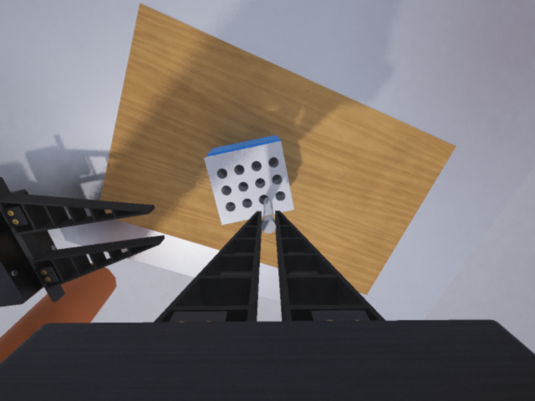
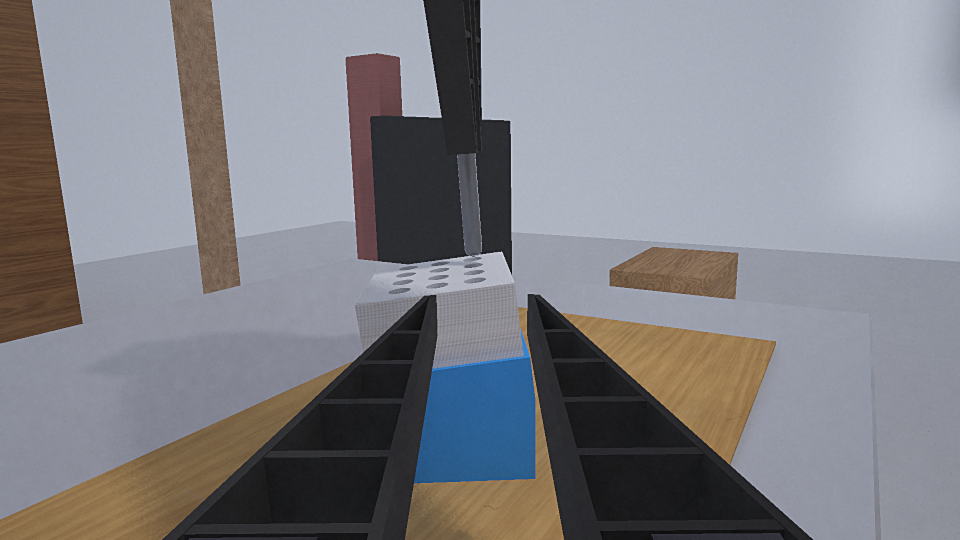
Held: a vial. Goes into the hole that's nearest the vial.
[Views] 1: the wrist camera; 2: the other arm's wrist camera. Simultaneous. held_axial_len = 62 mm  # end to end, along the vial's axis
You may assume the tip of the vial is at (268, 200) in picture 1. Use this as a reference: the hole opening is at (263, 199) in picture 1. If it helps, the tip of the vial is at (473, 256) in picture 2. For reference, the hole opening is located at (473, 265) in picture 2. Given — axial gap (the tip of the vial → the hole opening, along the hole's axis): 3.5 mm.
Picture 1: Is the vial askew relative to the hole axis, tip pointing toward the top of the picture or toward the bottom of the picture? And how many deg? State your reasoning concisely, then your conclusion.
Tip at (268, 200)
50 mm back along its center line: (268, 220)
If it were straight, that would be at (271, 215)
The difference has a component of 4.6 px toward the bottom of the picture
At about 1.33 px/mm, that's 4.6 / 1.33 = 3.5 mm
Its back end leans asin(3.5 / 50) = 4° that way, so its tip points toward the top of the picture
Answer: up, 4°
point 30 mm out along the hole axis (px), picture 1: (264, 207)
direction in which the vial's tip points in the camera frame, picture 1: [0.00, -0.29, 0.96]
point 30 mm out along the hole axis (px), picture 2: (464, 201)
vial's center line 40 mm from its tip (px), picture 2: (467, 171)
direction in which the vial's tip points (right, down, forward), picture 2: [0.07, 0.96, 0.26]
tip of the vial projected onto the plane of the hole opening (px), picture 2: (474, 263)
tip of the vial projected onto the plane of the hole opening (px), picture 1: (268, 199)
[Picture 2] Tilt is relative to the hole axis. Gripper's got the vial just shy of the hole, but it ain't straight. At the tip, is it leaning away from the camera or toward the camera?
Away
